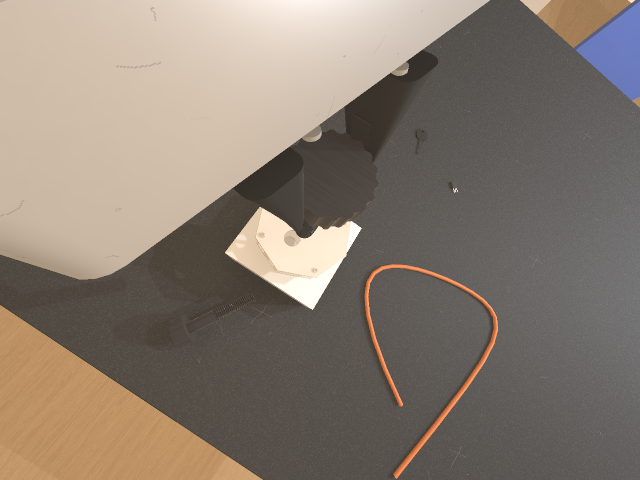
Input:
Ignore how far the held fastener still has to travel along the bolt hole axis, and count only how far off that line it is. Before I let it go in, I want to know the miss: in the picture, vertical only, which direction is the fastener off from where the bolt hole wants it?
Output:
Down

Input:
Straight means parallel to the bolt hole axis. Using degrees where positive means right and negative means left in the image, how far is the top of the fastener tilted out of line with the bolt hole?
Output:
-3°

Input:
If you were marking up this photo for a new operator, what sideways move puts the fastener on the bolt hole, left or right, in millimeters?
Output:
Left, 4 mm

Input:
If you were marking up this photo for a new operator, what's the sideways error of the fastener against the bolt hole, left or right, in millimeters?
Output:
Right, 4 mm

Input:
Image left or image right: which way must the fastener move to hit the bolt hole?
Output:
Image left
